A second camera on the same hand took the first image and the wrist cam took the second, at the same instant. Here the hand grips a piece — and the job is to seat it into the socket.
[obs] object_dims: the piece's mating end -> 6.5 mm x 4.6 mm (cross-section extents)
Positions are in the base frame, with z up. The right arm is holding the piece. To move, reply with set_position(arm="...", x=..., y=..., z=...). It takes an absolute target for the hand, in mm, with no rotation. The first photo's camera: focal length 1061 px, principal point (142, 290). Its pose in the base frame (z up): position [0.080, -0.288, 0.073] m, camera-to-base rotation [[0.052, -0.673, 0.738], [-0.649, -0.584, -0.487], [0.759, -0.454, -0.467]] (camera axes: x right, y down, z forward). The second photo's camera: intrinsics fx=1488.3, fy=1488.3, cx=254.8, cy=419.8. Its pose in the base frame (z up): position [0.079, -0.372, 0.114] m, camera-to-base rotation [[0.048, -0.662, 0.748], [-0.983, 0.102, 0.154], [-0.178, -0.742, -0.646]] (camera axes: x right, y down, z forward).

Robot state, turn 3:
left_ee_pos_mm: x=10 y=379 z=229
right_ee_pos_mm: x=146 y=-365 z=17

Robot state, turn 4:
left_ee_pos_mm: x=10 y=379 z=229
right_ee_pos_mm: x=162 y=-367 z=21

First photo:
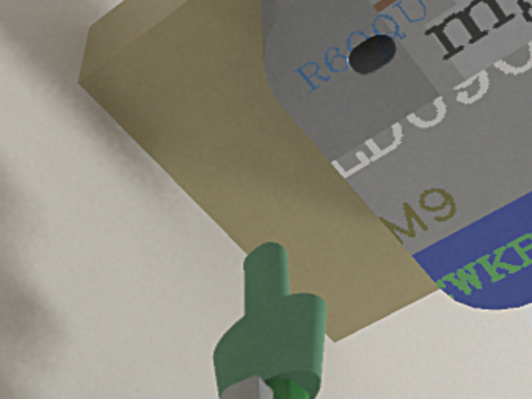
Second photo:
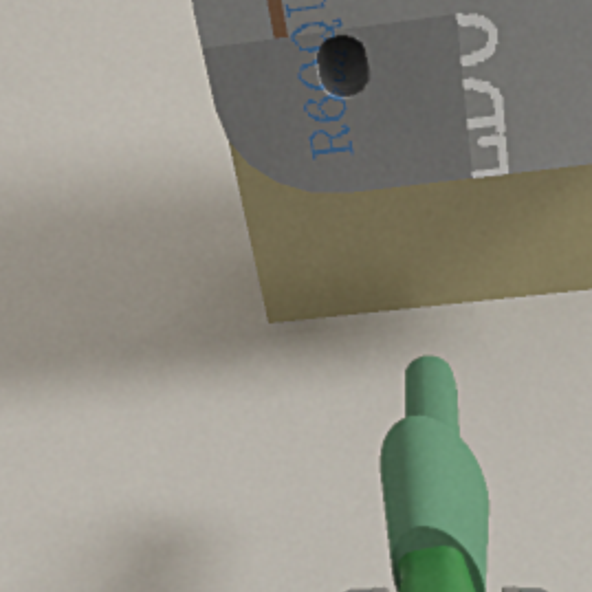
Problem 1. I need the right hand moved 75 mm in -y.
set_position(arm="right", x=162, y=-442, z=21)
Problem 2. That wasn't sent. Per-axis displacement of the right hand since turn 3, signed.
x=16 y=-2 z=4
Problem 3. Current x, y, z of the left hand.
x=10 y=379 z=229
